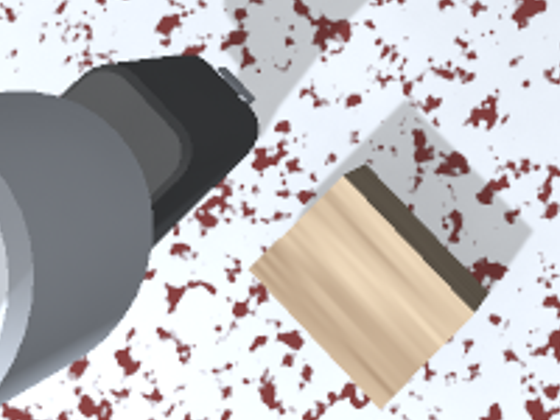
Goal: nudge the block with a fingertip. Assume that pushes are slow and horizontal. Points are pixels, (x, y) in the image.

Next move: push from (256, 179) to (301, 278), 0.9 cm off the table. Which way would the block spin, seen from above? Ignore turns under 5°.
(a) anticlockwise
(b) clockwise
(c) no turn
a
